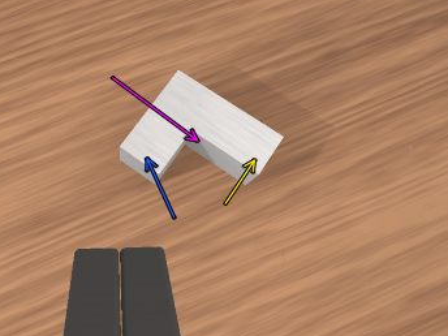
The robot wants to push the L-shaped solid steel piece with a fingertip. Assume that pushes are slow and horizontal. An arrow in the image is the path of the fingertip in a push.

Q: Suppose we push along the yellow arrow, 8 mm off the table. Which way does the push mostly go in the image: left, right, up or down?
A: up

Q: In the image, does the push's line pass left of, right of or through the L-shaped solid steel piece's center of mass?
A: Right of it

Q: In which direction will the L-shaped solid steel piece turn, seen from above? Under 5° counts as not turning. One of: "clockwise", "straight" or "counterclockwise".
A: counterclockwise
